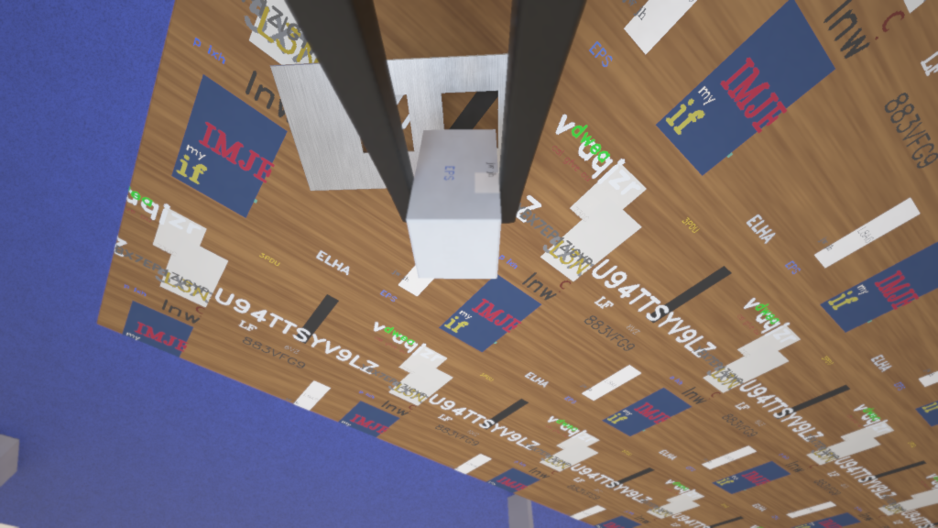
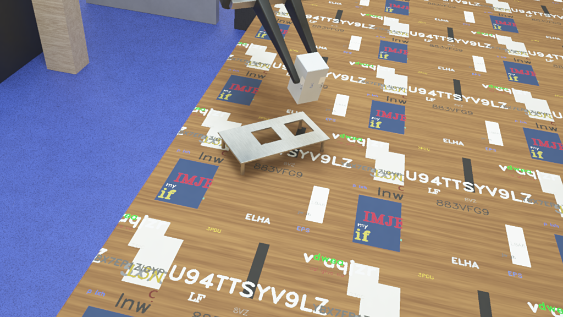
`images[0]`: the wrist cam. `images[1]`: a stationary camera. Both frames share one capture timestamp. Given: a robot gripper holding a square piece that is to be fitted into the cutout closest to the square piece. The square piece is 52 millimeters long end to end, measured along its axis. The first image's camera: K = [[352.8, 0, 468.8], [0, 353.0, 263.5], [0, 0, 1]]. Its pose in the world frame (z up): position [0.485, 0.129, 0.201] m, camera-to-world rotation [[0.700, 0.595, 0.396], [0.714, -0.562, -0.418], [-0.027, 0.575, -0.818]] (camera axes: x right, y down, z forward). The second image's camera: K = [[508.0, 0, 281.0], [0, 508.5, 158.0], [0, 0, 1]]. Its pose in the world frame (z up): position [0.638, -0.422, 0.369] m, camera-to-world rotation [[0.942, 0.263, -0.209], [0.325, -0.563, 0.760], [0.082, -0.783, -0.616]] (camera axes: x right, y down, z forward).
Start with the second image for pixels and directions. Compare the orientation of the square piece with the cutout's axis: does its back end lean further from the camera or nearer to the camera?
nearer

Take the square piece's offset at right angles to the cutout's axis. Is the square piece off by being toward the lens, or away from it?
Toward the lens, 4 mm.

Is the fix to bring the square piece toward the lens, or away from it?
Away from the lens, 4 mm.

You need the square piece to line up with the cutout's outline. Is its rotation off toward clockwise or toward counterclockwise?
It's off toward clockwise.

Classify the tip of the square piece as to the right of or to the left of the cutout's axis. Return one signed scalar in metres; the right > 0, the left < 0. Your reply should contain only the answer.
-0.001

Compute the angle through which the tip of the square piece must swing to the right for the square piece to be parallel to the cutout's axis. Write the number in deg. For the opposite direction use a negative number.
8

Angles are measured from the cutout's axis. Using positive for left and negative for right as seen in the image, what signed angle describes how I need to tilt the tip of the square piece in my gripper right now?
-8°
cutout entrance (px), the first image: [470, 121]
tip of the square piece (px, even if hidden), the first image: [460, 160]
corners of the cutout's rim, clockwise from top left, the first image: [441, 92], [498, 90], [498, 148], [445, 150]
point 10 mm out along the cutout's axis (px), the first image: [470, 126]
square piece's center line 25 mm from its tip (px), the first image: [458, 198]
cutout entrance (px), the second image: [298, 127]
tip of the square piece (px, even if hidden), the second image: [302, 94]
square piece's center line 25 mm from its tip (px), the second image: [307, 79]
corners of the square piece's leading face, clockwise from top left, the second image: [287, 88], [306, 85], [316, 100], [297, 104]
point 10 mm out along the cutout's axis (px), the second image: [299, 120]
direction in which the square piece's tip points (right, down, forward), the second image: [-0.20, 0.61, 0.76]
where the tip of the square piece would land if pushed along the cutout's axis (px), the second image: [297, 129]
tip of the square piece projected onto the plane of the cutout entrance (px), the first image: [465, 128]

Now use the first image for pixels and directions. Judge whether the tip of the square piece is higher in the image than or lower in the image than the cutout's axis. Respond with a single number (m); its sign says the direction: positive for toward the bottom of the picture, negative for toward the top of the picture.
0.003
